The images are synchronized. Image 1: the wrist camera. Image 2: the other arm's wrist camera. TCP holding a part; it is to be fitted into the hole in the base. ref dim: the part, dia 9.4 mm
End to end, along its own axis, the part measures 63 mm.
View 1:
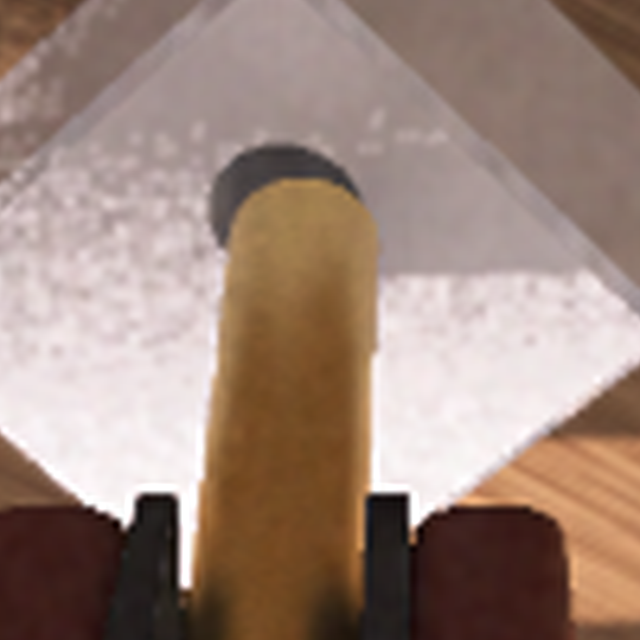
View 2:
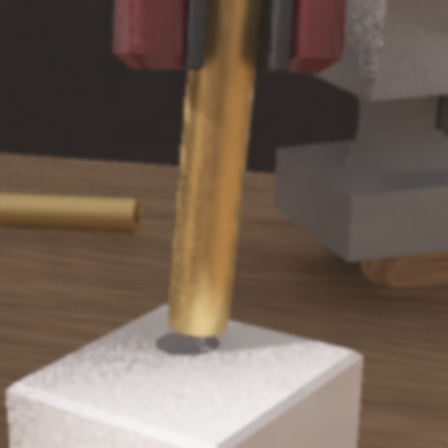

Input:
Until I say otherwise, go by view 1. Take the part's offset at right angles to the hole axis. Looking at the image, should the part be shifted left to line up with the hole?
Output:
Yes
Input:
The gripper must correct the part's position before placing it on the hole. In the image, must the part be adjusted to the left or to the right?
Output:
To the left
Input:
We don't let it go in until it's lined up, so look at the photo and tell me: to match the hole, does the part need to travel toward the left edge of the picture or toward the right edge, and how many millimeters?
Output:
Toward the left edge, 1.6 mm
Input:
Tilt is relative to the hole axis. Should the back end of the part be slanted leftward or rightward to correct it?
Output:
It should be slanted leftward.
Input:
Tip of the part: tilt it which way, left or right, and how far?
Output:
5° to the right
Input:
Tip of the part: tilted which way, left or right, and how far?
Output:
5° to the left
